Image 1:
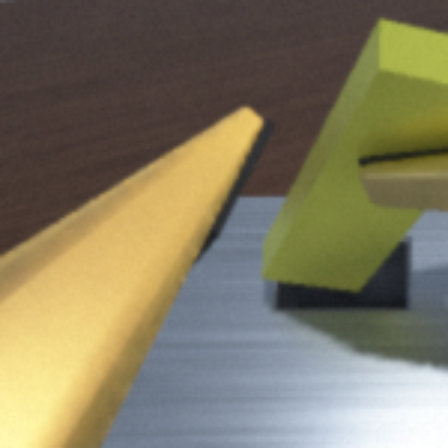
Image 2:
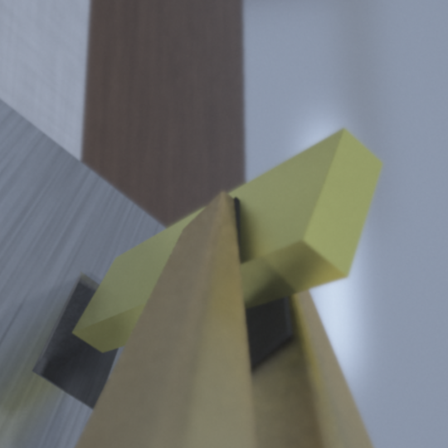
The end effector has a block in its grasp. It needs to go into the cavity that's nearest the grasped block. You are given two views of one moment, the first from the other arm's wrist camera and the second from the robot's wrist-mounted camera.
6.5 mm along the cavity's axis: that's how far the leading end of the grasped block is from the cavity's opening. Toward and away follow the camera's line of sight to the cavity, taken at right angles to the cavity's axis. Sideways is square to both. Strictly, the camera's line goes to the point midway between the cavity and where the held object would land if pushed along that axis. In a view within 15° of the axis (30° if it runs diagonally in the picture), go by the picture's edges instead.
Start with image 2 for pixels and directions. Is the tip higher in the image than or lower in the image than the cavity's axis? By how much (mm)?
Higher, 4 mm
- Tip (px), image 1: x=311, y=267

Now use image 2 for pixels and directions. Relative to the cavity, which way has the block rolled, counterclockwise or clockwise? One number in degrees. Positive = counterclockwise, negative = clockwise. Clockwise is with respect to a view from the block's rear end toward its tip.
0
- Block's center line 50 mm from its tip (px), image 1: x=383, y=158
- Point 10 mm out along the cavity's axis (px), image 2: x=114, y=319
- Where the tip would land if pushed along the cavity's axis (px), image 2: x=94, y=315

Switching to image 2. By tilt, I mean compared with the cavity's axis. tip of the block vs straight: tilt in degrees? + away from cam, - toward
+19°

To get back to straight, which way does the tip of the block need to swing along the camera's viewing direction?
Toward the camera
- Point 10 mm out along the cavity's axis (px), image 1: x=339, y=254
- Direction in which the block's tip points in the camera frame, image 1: [-0.35, 0.38, 0.86]
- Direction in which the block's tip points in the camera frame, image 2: [-0.55, 0.32, 0.77]
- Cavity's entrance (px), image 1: x=342, y=273
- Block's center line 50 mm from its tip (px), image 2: x=225, y=251

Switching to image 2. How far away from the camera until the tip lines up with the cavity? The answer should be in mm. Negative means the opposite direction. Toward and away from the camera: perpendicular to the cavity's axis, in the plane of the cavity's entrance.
-5

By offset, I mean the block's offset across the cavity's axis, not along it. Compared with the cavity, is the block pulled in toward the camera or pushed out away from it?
Pushed out
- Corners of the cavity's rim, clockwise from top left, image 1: x=279, y=241, x=407, y=240, x=408, y=306, x=275, y=308
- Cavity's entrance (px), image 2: x=90, y=338
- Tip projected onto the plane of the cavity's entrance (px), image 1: x=314, y=279

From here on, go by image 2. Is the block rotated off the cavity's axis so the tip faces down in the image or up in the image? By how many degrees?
Up, 7°

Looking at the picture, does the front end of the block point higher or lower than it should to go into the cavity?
higher
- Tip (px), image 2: x=109, y=303
